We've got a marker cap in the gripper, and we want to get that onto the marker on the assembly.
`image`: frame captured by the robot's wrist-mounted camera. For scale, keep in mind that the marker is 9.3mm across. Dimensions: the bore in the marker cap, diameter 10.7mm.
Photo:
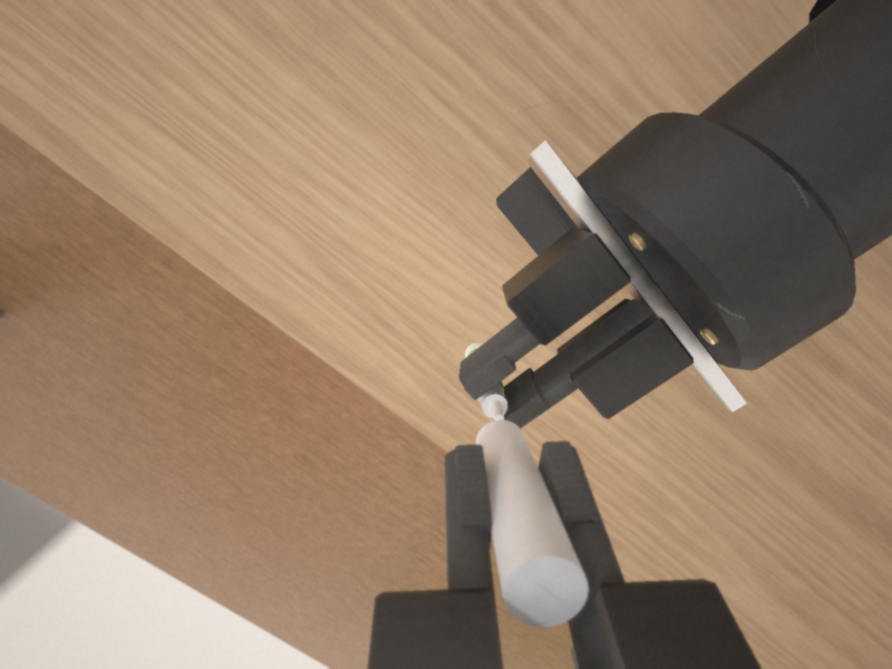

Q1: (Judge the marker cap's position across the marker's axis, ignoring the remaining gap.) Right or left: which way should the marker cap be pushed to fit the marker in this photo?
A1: It should be pushed to the right.

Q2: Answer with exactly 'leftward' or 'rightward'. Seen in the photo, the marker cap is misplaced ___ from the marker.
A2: leftward

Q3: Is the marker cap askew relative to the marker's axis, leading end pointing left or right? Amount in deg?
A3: Right, 0.2°

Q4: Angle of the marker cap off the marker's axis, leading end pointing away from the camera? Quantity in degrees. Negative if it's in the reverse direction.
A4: -0.5
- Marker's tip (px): [499, 418]
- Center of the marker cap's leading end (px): [499, 441]
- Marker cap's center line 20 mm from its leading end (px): [513, 487]
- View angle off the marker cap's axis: 30.1°
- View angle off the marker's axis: 26.6°
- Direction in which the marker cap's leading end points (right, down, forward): [-0.02, -0.21, 0.98]
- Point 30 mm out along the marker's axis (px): [519, 476]
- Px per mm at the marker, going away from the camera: 3.0
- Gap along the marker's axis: 1.32 cm
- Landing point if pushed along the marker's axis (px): [493, 420]
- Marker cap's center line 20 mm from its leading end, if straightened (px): [513, 486]
